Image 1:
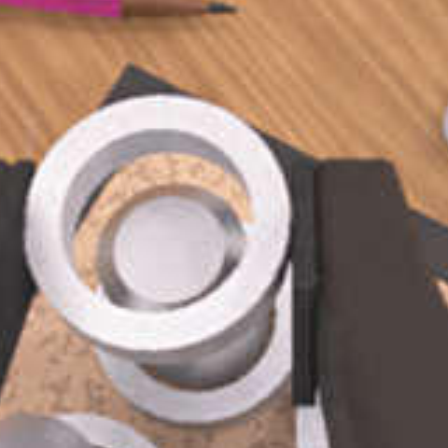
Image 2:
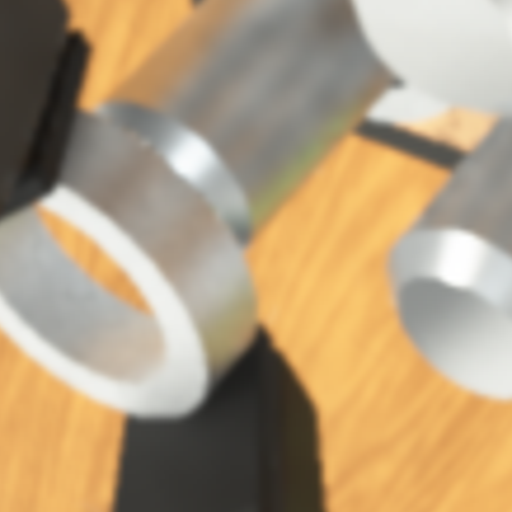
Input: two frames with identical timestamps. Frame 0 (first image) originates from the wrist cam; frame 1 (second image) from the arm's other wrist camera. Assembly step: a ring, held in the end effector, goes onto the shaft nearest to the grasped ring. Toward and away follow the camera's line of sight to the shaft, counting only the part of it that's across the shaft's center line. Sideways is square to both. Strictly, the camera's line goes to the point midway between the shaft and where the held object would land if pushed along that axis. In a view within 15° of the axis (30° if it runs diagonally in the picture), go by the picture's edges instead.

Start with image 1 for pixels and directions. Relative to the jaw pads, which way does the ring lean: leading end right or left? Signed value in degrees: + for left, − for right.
-3

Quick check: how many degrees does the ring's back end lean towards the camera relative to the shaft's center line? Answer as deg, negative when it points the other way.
0
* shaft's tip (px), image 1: x=169, y=248
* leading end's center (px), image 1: x=165, y=240
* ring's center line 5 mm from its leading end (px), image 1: x=157, y=222
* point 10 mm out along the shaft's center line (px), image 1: x=153, y=212
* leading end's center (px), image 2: x=121, y=230
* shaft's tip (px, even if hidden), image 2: x=149, y=201
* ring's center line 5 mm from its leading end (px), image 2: x=74, y=280
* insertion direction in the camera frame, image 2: [0.57, -0.64, 0.52]
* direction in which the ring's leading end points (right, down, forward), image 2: [0.56, -0.64, 0.53]
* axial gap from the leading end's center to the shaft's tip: 3 mm
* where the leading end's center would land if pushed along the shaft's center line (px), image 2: x=150, y=200
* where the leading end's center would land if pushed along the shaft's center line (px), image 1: x=170, y=251
